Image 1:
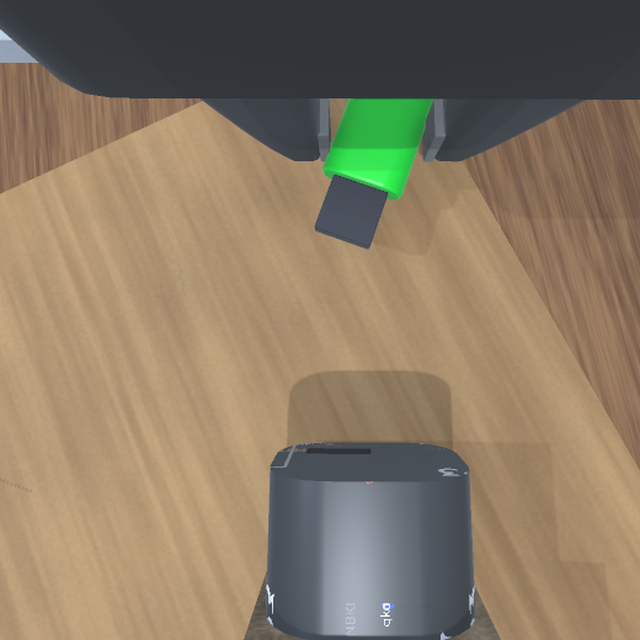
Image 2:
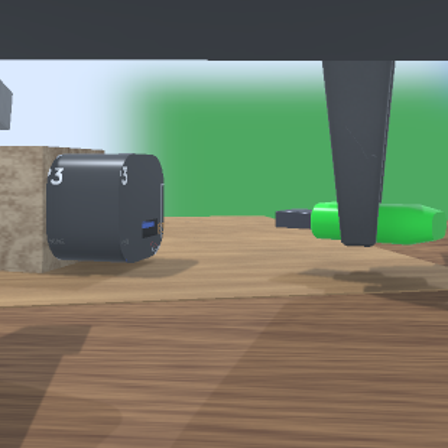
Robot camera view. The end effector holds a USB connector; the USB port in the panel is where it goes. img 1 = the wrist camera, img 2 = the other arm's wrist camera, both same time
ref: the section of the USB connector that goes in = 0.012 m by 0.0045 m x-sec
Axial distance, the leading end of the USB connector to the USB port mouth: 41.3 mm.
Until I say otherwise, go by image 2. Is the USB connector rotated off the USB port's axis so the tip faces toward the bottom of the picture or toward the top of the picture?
Up
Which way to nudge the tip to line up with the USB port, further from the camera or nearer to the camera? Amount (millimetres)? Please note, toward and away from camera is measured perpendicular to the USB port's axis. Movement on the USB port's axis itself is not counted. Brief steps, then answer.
Image 2: tip at (285, 217), USB port at (150, 228)
Image 1: tip at (341, 238), USB port at (338, 451)
Let g be the gap along the axis, d the offset away from image 2's camera, and s the offset downward in image 2
s ≈ -4.1 mm
In image 2 it looks 38.1 mm out along the axis: 0.93 g + 0.37 d = 38.1
In image 1 it looks 0.4 mm across the axis (right is positive): -0.99 d + 0.1 s = 0.4
Solving: g = 41.3 mm, d = -0.8 mm
Answer: Further, 0.8 mm
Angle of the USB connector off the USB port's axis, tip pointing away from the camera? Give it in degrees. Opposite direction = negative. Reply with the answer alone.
19
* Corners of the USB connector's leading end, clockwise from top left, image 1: (313, 227), (369, 247), (368, 250), (314, 231)
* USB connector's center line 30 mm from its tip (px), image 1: (388, 109)
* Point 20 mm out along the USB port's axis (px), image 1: (339, 345)
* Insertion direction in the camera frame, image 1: [0.00, 0.97, -0.23]
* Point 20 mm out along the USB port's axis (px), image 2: (213, 230)
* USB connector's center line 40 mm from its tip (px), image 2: (427, 225)
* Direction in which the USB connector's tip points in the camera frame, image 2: [-0.82, 0.00, 0.57]
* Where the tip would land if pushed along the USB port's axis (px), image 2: (149, 214)
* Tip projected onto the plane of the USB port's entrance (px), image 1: (340, 455)
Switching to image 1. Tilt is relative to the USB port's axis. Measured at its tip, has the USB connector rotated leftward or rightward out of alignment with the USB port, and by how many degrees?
Leftward, 19°
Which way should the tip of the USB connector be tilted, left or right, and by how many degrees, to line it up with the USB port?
Right, 19 degrees
